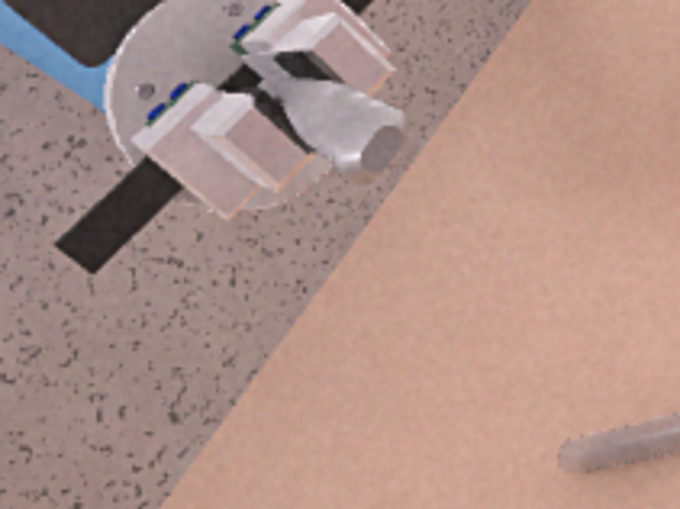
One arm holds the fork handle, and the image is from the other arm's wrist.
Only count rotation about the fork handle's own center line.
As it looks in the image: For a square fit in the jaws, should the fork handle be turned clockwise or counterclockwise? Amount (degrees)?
Clockwise, 9°
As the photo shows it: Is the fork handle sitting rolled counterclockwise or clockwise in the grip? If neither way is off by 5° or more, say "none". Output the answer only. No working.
Counterclockwise
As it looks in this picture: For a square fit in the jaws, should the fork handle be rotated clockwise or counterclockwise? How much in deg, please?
Clockwise, 9°
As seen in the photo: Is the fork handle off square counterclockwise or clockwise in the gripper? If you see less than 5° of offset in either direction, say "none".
Counterclockwise
